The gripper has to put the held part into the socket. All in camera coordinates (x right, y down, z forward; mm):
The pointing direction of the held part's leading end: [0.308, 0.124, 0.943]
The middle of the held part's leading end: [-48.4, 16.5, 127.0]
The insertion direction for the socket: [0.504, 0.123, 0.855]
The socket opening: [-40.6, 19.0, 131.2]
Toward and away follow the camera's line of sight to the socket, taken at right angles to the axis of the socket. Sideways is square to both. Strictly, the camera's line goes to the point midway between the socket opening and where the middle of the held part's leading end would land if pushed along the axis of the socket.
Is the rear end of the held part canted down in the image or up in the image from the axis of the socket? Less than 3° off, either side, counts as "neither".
neither
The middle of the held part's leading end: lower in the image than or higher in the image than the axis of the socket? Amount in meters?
0.0018 m higher
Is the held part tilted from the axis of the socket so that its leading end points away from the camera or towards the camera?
away
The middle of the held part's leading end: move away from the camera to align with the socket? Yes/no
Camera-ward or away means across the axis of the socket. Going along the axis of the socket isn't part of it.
no
